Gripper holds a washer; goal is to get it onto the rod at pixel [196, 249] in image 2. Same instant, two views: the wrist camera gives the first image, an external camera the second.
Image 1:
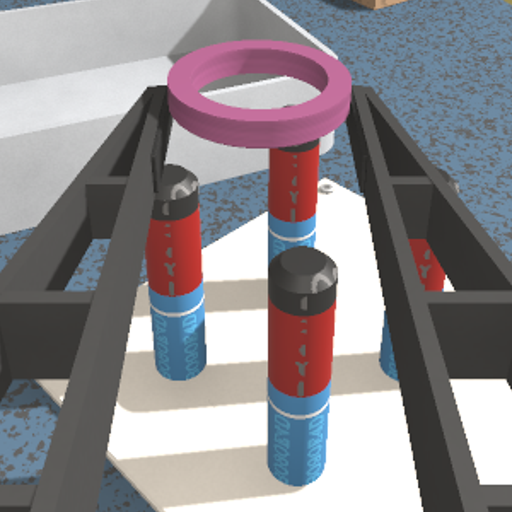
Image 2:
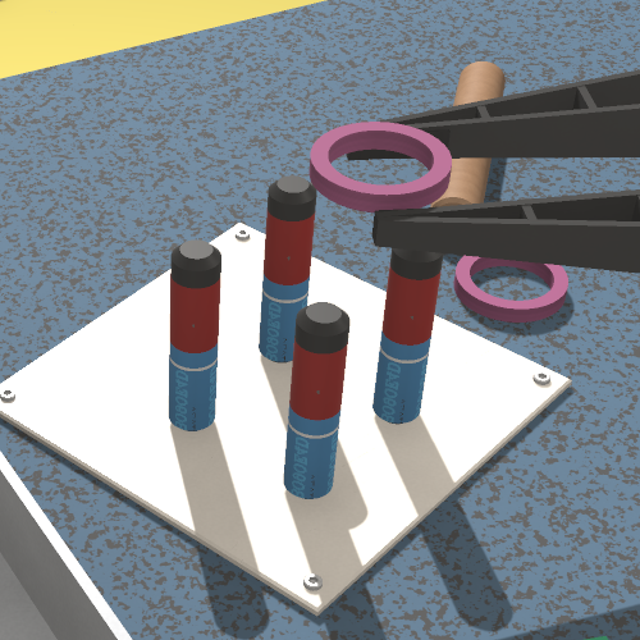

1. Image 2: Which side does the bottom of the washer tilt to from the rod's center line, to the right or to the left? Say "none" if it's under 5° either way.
none
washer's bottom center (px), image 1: (259, 102)
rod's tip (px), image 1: (294, 112)
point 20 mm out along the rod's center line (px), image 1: (297, 28)
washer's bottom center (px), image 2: (378, 176)
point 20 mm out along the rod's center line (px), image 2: (198, 174)
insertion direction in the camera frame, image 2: [0.04, 0.77, 0.64]
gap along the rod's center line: 23 mm
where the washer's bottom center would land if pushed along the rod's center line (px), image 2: (369, 261)
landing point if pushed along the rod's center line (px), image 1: (259, 214)

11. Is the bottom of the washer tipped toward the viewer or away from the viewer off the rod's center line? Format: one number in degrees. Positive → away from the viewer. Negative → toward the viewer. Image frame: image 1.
0

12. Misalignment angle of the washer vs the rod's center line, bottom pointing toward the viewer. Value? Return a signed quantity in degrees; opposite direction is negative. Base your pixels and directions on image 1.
0

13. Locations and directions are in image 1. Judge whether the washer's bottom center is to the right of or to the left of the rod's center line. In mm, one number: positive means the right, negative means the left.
-7
